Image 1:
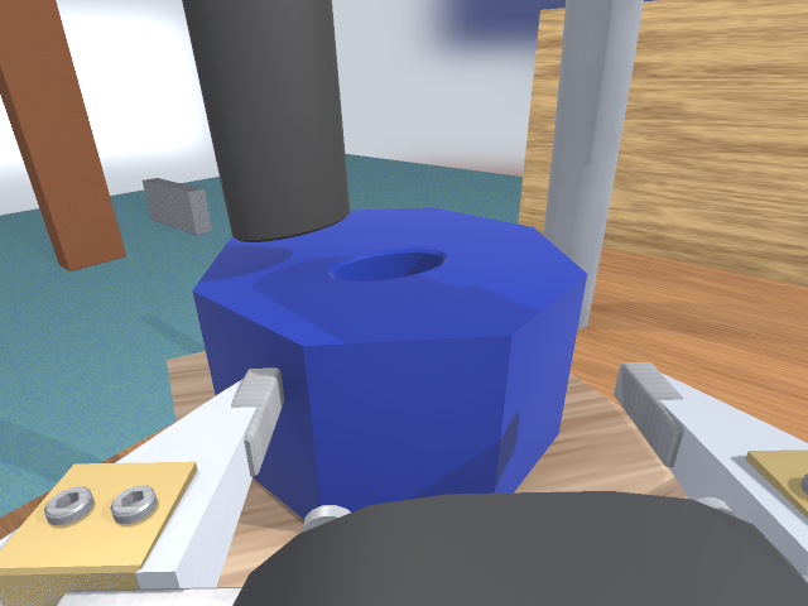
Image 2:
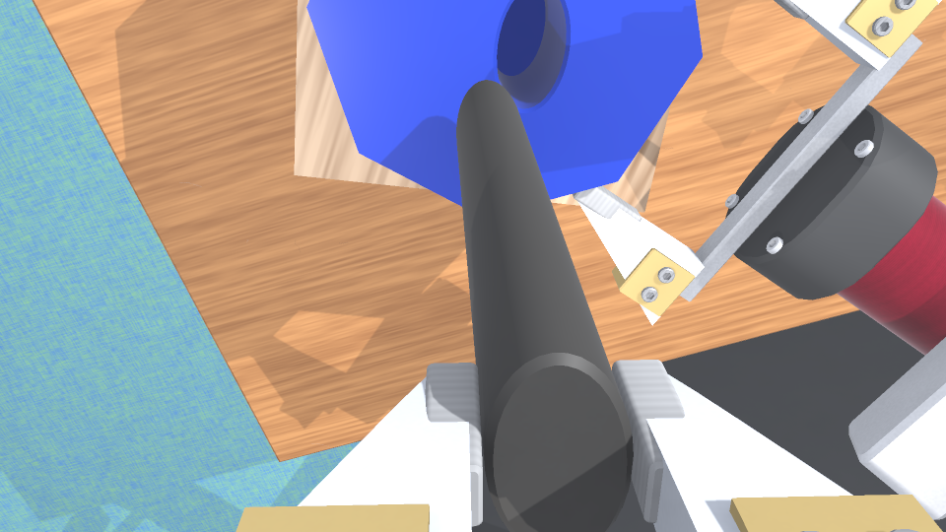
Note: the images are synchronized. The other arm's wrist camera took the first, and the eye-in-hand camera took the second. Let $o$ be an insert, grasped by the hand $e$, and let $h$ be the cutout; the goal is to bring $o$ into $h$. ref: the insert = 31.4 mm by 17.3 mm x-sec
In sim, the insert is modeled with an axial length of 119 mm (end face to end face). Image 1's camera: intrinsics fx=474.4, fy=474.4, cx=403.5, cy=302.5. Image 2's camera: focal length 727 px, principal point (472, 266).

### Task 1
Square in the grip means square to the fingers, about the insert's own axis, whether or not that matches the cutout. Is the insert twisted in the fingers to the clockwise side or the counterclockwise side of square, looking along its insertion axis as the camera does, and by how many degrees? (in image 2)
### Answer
the counterclockwise side, 5 degrees
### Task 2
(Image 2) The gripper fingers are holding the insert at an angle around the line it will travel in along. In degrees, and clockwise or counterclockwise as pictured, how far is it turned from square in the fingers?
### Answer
5 degrees, counterclockwise
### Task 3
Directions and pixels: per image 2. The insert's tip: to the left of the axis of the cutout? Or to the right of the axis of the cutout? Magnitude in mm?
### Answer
Left, 11 mm
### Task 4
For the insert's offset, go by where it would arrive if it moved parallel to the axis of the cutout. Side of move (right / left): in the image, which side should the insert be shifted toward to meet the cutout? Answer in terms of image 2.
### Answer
Right
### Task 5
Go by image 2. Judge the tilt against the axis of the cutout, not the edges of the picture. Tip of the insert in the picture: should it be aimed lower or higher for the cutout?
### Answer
lower
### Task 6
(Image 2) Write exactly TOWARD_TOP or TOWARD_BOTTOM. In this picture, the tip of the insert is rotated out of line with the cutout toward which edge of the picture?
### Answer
TOWARD_TOP
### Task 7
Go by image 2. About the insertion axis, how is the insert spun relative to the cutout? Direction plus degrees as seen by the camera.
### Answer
CCW 13°
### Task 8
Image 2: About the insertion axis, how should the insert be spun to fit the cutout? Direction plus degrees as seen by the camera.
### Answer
CW 13°
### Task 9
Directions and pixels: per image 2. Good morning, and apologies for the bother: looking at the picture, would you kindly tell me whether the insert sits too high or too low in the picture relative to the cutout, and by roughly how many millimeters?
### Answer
Too low, by 21 mm
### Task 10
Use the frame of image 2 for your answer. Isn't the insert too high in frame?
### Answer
No
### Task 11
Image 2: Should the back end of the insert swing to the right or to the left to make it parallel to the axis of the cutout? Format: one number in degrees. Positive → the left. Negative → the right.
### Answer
1
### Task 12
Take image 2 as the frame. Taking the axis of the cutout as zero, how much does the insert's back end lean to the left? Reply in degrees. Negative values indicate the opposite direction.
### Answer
-1
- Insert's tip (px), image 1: (295, 225)
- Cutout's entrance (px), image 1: (390, 263)
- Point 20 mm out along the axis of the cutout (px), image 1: (389, 187)
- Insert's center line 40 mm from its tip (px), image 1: (268, 42)
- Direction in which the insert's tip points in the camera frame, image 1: [0.03, 0.88, 0.47]
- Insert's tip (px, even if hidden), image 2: (490, 139)
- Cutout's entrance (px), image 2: (531, 49)
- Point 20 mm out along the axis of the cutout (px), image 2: (540, 63)
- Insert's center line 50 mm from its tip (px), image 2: (507, 220)
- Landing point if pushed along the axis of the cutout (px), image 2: (487, 128)
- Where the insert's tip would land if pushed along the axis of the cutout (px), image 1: (299, 267)
